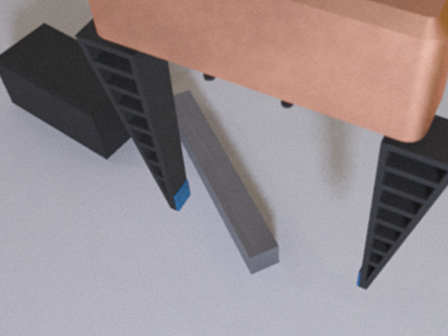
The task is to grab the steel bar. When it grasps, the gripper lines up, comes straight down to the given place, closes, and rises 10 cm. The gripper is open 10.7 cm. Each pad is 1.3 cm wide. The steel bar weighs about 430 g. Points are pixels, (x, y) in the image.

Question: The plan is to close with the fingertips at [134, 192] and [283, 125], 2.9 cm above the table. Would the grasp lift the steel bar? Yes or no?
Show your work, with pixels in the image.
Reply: Way in: clear.
Between the pads: nothing. They close 0.9 cm short of it.
Answer: No
